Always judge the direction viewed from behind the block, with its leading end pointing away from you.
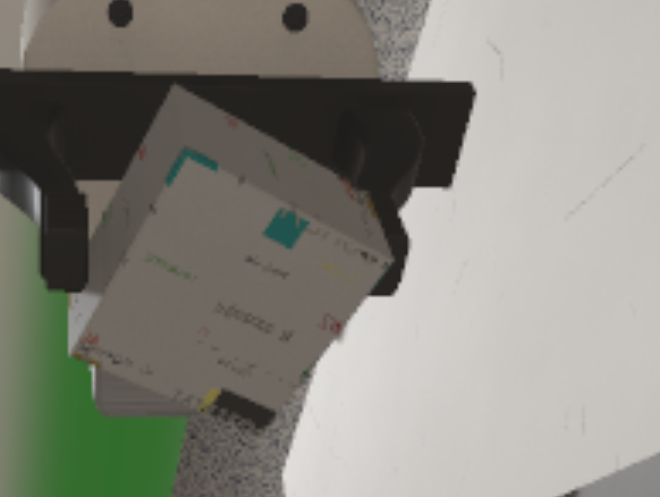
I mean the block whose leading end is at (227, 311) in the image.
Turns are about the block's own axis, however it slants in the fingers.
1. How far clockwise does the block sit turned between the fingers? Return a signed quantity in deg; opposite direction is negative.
-25.7
